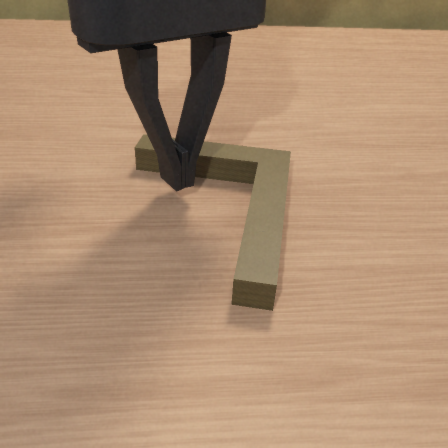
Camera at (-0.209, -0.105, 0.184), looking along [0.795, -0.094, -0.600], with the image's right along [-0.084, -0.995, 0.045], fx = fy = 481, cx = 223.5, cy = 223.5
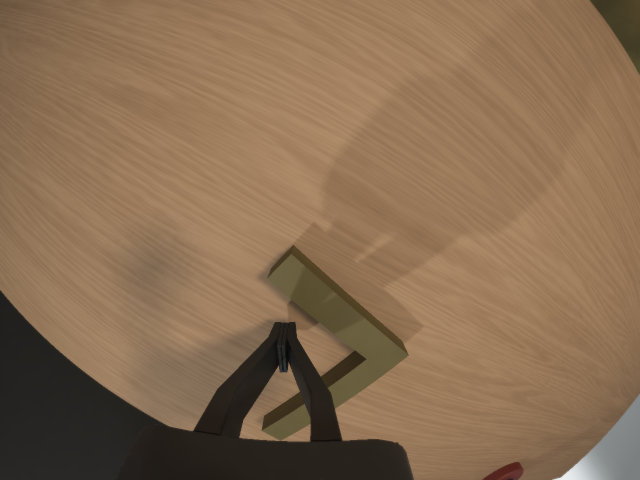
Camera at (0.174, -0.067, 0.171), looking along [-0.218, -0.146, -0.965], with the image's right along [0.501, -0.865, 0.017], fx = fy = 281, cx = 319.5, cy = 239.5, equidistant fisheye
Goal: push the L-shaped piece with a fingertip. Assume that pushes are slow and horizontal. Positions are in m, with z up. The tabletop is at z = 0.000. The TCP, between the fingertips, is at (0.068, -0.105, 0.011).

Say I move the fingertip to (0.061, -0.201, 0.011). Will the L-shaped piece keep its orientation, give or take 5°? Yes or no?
No

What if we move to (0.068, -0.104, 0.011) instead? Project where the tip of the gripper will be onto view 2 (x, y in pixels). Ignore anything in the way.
(285, 334)

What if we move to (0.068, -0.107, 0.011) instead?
(289, 336)
